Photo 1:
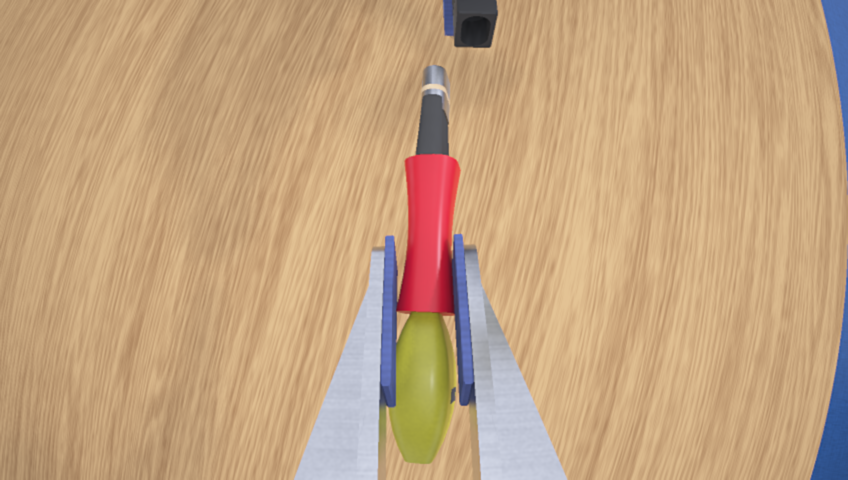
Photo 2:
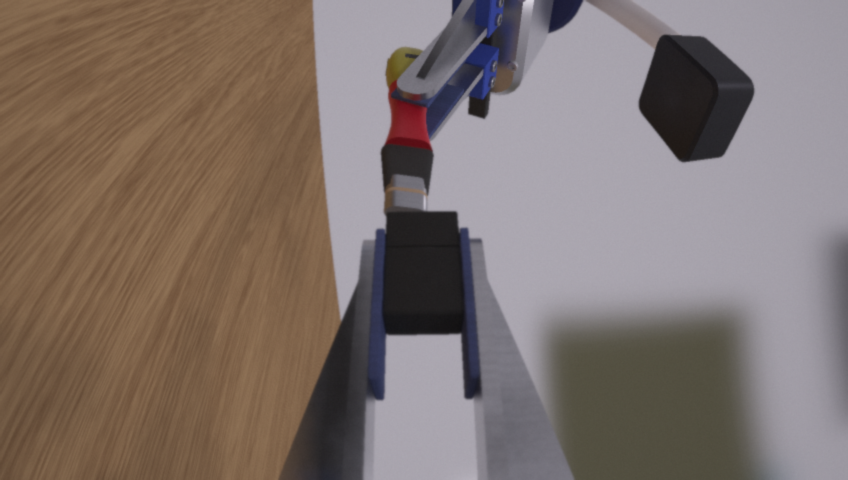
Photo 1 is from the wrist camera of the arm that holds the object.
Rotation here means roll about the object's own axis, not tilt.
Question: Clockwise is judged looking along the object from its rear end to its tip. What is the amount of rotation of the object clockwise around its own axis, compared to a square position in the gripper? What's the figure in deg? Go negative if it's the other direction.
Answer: -11.1
